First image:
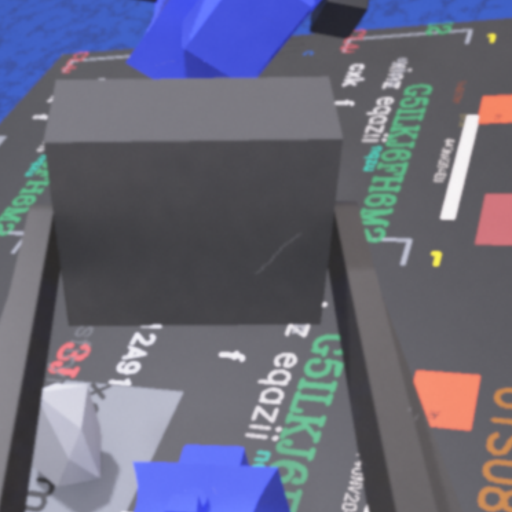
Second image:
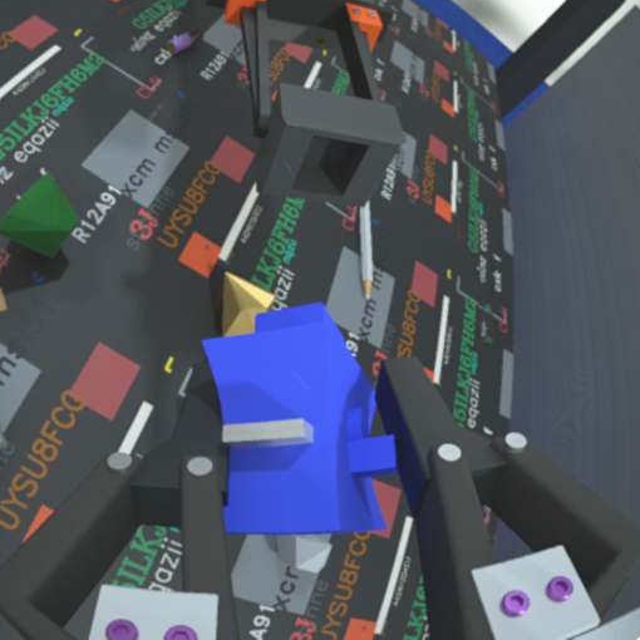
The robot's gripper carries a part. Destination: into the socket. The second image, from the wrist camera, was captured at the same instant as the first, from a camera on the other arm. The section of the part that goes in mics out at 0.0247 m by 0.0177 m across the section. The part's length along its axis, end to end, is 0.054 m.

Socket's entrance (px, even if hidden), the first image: (193, 164)
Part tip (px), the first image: (246, 28)
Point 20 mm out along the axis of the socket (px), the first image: (193, 102)
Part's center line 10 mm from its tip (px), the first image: (245, 7)
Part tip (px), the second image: (302, 326)
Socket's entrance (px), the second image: (329, 168)
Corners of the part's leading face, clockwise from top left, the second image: (257, 313), (321, 301), (343, 337), (287, 346)
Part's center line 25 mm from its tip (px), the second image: (305, 416)
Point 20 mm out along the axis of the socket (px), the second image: (335, 214)
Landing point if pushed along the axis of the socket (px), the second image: (292, 171)
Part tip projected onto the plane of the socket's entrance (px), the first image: (263, 183)

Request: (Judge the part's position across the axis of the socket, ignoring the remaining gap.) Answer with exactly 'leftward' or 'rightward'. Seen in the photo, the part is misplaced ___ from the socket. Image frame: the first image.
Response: rightward

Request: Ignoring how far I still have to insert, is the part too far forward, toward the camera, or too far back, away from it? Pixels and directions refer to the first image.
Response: It's too far back.

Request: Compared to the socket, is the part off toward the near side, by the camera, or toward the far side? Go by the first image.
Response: Toward the far side, 4.8 mm.

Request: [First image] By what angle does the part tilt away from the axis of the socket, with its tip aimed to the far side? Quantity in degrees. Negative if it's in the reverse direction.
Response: 0

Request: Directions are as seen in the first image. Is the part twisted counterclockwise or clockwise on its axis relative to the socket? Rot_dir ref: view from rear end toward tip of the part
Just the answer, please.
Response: Counterclockwise

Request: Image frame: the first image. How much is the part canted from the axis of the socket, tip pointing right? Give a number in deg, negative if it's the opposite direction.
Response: -1

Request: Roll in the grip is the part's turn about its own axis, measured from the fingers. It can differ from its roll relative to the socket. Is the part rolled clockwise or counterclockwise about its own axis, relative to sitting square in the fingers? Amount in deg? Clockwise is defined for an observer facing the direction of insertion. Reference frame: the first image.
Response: 23° counterclockwise
